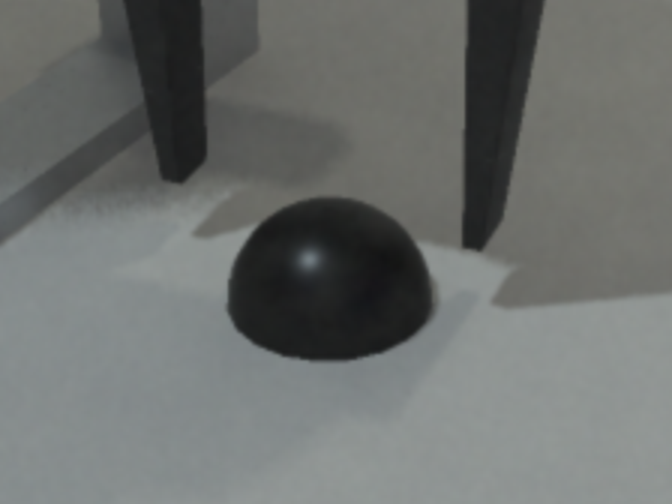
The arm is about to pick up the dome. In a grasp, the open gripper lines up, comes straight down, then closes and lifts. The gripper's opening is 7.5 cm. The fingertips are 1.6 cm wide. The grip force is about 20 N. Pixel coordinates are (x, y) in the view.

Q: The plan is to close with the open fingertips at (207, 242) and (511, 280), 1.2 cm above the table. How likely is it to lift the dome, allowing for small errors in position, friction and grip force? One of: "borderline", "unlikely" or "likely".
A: borderline
